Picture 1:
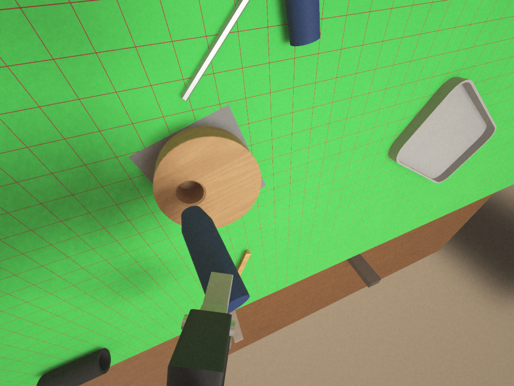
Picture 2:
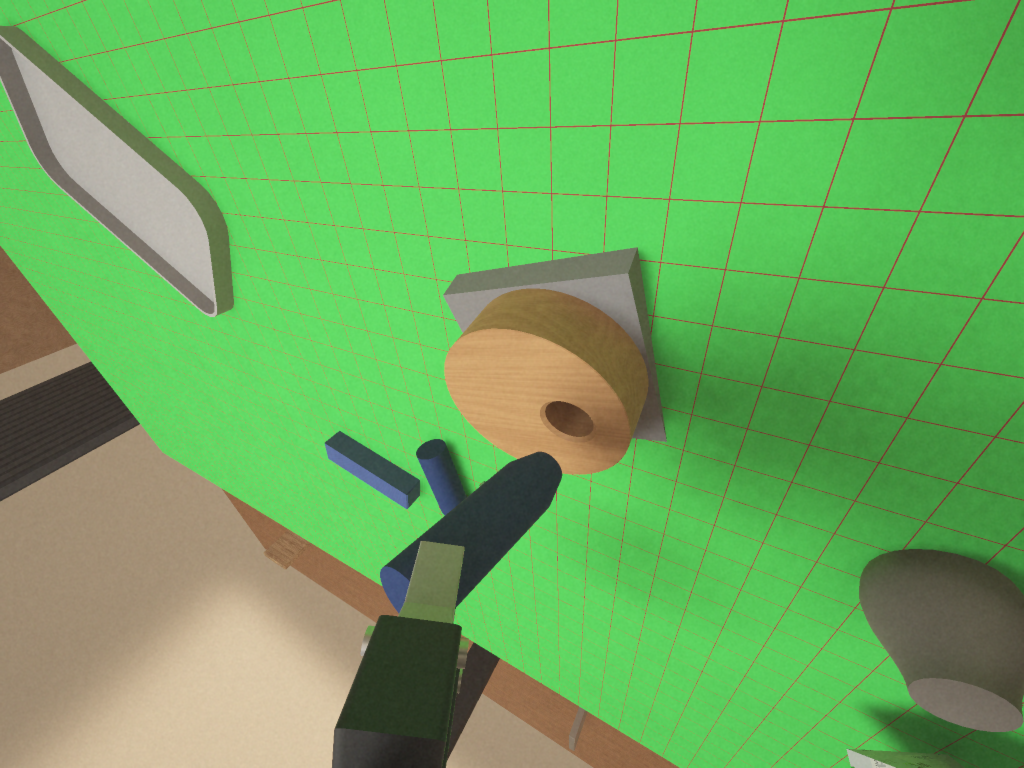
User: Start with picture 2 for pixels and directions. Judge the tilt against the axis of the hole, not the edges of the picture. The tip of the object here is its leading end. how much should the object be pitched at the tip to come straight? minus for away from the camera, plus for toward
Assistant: +14°

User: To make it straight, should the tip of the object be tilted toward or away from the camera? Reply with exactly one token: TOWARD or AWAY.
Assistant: TOWARD

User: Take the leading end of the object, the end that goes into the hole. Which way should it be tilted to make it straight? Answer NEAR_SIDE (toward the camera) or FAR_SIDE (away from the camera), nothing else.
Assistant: NEAR_SIDE

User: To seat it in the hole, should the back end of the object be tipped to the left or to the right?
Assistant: right

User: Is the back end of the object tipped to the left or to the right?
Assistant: left

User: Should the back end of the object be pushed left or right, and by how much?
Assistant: Right, 15°
